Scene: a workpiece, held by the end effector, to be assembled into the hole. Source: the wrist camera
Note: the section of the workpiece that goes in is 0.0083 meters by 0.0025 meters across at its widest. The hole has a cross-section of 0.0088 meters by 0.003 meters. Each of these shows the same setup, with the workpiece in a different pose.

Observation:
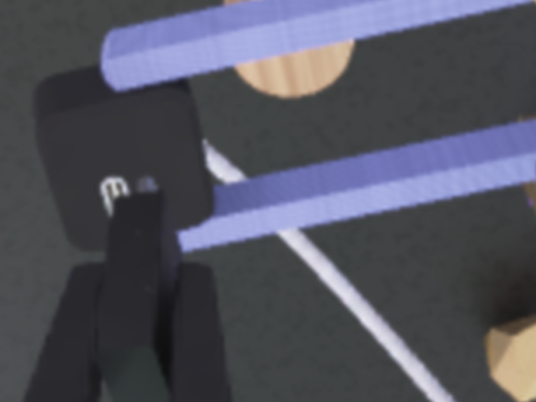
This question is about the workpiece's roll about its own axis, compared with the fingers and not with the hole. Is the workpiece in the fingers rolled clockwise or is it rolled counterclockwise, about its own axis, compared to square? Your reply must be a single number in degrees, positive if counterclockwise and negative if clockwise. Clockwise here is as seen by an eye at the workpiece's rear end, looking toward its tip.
+12
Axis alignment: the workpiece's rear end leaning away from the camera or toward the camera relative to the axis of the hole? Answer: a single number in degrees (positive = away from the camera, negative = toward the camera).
+2
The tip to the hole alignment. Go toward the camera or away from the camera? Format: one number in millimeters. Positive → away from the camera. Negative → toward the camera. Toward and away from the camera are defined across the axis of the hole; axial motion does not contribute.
+12
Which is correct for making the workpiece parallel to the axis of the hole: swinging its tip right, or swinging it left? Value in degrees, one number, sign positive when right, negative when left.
-11

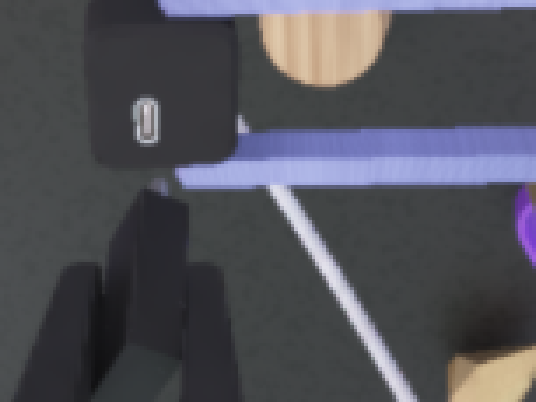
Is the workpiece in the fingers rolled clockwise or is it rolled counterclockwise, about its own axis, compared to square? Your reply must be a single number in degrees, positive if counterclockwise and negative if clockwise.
-27
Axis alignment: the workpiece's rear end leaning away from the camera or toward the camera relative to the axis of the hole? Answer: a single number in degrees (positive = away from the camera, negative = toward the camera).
+3
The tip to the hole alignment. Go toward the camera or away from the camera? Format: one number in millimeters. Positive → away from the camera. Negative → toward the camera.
+5
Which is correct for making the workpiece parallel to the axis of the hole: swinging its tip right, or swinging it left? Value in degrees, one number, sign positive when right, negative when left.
-5

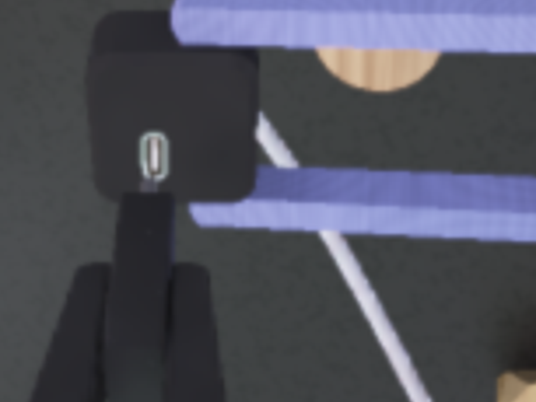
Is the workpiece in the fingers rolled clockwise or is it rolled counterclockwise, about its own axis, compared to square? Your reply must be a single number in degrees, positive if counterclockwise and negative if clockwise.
0
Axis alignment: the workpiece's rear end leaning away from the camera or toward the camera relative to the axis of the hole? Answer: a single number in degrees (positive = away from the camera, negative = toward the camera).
0
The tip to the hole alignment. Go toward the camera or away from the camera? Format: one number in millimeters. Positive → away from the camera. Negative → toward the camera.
0
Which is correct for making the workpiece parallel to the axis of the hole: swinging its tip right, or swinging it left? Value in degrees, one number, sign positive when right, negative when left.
0

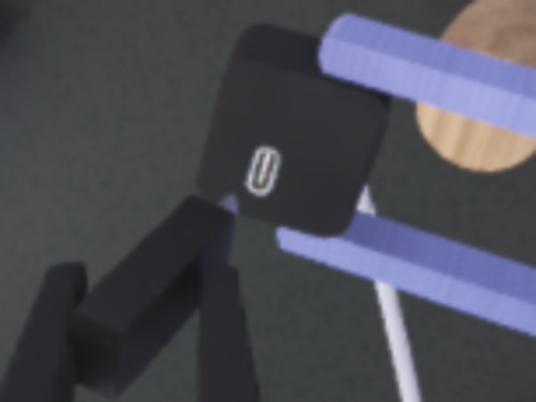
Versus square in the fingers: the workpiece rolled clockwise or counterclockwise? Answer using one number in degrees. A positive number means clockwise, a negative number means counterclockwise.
+7
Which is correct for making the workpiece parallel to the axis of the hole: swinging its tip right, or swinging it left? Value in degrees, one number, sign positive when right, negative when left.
-17

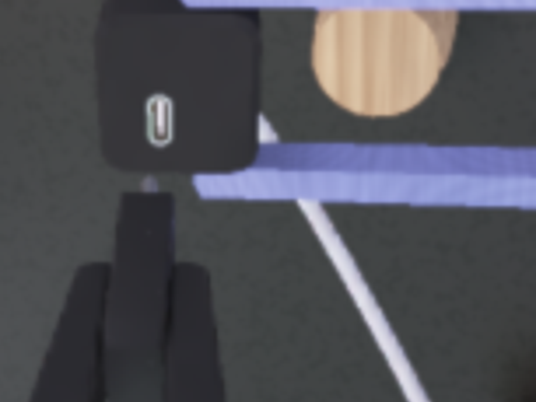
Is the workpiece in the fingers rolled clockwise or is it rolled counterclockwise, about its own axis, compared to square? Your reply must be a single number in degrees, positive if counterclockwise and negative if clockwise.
0
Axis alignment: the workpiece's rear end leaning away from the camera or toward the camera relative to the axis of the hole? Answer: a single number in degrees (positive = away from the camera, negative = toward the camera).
+6
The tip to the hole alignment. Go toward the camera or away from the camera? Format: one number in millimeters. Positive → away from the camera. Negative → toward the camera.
-4
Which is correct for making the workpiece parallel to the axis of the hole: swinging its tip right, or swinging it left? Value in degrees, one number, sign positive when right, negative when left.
+1
